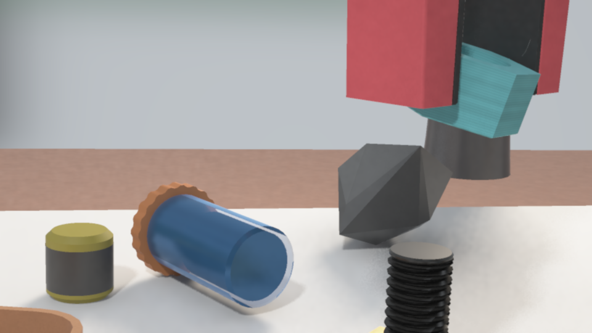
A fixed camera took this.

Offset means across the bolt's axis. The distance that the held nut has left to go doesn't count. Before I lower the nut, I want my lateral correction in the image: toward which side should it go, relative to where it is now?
The left.

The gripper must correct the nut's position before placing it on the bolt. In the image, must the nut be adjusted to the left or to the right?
To the left

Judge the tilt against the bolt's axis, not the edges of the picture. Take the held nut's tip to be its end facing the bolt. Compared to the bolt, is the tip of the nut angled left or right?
Left.

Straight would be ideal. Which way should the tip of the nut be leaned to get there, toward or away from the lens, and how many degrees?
Toward the lens, 3°

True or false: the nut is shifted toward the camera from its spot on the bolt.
True
